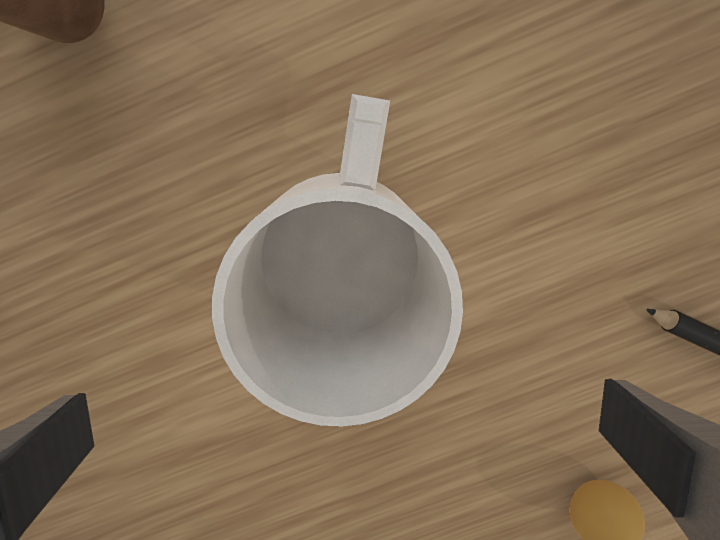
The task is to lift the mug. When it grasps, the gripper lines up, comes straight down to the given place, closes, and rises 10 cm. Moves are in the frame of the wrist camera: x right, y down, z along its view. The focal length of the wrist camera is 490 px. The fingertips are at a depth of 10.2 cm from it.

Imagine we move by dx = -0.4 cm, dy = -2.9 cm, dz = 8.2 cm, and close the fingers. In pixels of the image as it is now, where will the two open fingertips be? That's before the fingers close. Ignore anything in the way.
[200, 275] and [482, 269]

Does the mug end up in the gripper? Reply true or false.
true

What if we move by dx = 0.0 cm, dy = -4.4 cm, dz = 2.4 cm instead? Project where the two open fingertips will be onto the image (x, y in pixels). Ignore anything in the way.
[142, 217] and [555, 209]

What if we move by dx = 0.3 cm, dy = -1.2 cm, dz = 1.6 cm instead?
[142, 347] and [580, 336]

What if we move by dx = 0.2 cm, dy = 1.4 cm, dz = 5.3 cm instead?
[191, 414] and [526, 404]

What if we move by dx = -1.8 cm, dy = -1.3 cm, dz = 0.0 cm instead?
[2, 356] and [514, 343]
